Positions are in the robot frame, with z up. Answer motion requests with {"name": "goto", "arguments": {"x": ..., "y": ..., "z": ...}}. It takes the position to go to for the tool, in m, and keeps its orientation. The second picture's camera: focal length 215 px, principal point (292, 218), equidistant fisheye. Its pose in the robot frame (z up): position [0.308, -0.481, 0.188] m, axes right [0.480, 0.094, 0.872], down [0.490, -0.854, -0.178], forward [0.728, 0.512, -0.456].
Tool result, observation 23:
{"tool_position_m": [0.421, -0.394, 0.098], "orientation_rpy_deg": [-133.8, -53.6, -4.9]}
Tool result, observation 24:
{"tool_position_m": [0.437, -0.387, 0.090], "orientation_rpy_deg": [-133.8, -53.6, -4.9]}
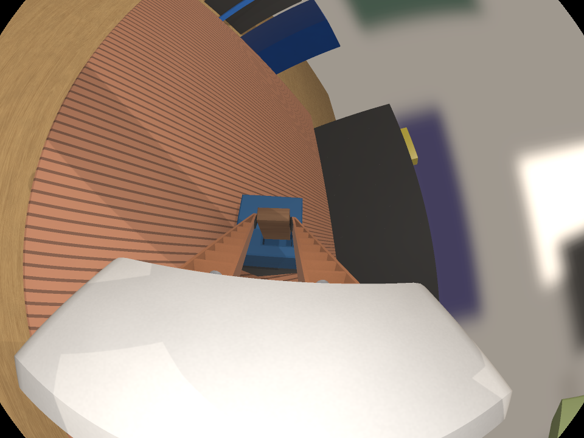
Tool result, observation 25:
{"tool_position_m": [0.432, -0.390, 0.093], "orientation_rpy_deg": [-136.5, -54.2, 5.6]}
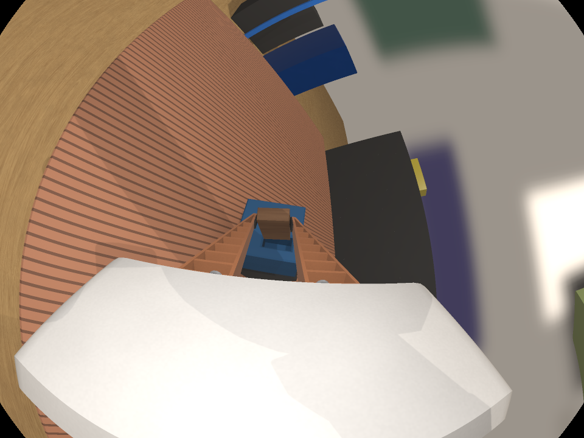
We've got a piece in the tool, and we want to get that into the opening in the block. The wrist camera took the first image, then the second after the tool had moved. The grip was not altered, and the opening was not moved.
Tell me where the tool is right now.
[0.432, -0.390, 0.093]
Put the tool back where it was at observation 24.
{"name": "goto", "arguments": {"x": 0.437, "y": -0.387, "z": 0.090}}
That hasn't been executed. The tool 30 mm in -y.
{"name": "goto", "arguments": {"x": 0.432, "y": -0.420, "z": 0.093}}
